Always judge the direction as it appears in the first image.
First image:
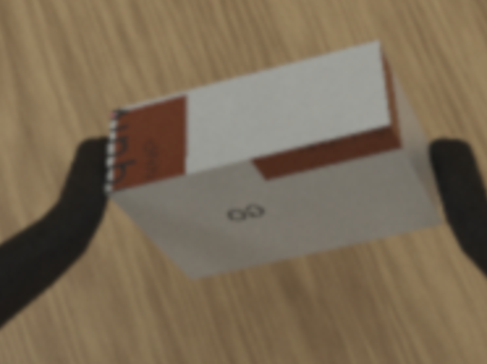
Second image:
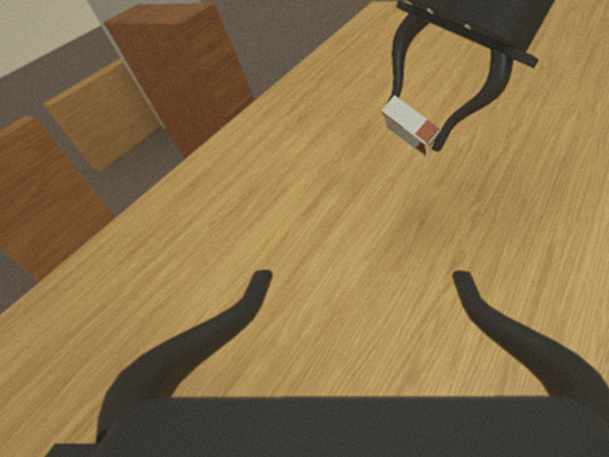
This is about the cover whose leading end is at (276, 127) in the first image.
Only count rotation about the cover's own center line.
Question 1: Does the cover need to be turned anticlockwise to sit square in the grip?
no
